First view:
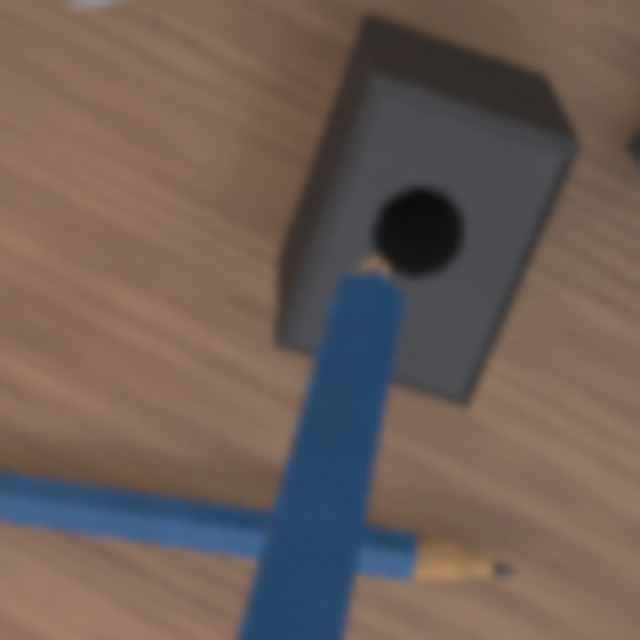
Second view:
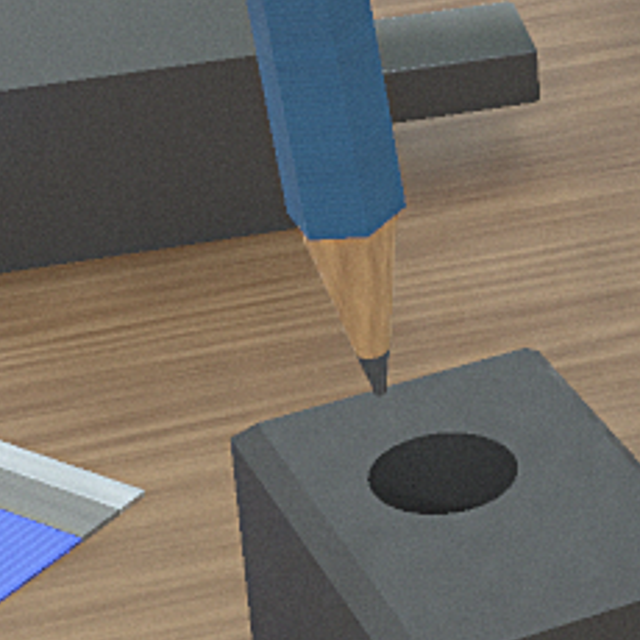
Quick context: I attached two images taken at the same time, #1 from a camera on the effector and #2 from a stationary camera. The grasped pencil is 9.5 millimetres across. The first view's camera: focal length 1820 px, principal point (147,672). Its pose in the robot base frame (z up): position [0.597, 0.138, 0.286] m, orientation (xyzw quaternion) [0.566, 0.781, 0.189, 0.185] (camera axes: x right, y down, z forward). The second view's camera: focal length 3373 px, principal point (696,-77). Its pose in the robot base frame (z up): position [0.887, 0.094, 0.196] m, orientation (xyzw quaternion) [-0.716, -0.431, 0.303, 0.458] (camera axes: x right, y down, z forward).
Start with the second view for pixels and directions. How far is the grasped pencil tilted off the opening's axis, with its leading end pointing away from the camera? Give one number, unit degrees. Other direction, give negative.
+4

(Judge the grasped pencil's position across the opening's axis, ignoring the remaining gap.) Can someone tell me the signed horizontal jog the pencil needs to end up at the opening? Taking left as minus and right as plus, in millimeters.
+4.5 mm

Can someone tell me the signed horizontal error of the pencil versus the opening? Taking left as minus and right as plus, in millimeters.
-4.5 mm

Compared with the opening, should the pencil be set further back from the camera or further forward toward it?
Further back
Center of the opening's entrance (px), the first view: (418,232)
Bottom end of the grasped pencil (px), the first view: (377,258)
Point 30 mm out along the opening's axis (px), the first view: (432,306)
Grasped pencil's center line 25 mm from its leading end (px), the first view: (361,325)
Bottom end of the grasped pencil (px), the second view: (380,392)
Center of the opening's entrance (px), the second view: (443,472)
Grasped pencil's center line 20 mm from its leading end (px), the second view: (342,184)
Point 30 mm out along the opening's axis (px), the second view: (417,151)
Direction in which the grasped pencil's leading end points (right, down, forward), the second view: [0.11, 0.88, 0.47]
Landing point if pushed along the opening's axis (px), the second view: (390,502)
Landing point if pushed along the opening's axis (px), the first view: (374,234)
